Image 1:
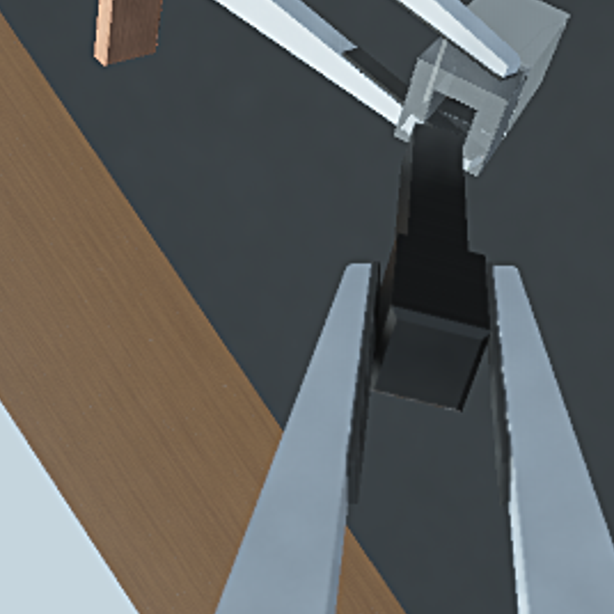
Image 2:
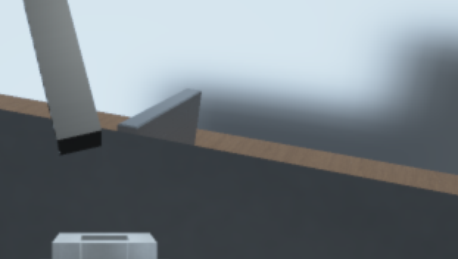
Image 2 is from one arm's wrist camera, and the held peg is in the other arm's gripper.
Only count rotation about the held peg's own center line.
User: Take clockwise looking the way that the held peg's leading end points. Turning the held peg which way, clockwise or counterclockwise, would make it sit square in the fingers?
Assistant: Counterclockwise

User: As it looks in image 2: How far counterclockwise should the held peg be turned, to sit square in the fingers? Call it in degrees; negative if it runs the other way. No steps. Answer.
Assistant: -15

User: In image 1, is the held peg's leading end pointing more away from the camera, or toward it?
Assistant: Away
